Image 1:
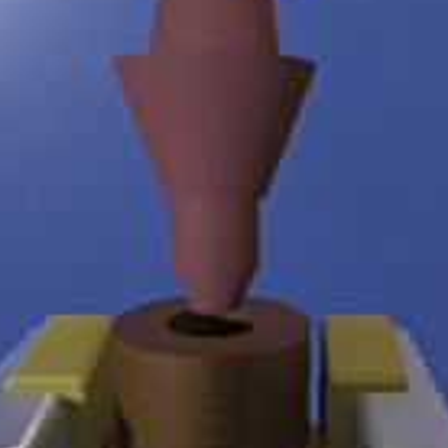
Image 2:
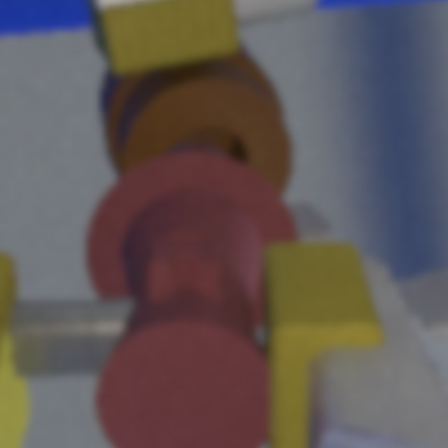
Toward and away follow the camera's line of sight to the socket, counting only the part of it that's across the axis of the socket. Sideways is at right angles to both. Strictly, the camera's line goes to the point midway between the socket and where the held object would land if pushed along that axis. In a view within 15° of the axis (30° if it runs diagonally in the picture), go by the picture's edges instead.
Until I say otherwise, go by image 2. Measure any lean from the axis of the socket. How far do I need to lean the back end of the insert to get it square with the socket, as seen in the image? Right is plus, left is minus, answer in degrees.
7°
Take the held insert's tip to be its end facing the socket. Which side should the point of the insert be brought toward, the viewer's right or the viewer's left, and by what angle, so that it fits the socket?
The viewer's left, 7°
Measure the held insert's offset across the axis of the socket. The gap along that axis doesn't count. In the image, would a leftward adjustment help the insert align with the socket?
No
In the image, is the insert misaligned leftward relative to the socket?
Yes
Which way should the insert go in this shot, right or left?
It should go right.
